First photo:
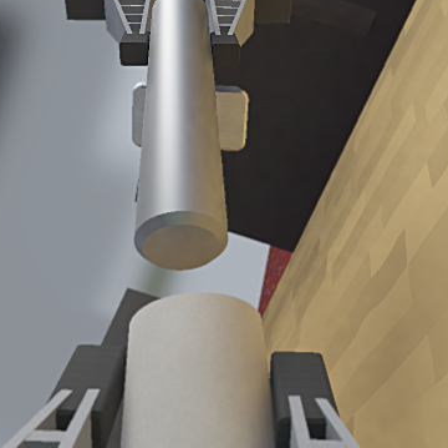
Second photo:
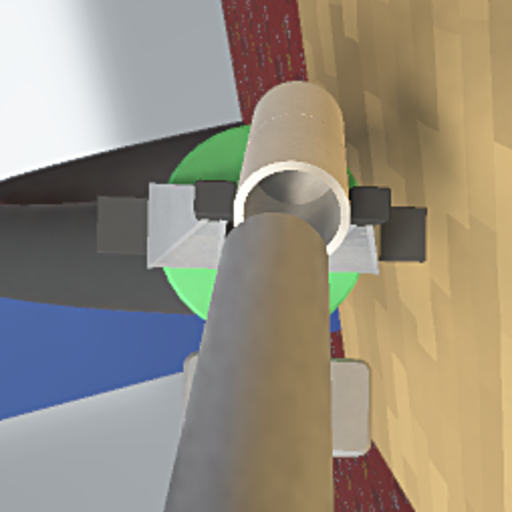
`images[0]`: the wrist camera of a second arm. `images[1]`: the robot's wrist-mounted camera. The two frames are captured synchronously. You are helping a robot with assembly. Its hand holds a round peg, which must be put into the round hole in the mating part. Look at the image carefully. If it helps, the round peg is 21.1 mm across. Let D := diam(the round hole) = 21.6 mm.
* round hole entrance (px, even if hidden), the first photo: (196, 327)
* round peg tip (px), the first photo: (181, 248)
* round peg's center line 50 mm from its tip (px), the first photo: (180, 108)
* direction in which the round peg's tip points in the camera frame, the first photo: [0.08, 0.69, -0.72]
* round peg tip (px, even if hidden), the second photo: (275, 256)
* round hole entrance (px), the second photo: (291, 215)
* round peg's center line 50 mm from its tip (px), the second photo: (258, 425)
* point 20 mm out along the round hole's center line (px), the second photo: (288, 260)
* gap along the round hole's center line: 18.7 mm
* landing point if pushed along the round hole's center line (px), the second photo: (279, 214)
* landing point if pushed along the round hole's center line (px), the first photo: (182, 328)
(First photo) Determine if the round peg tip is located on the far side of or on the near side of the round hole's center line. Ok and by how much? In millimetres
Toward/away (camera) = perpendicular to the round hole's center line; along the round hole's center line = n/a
far side, 0.2 mm
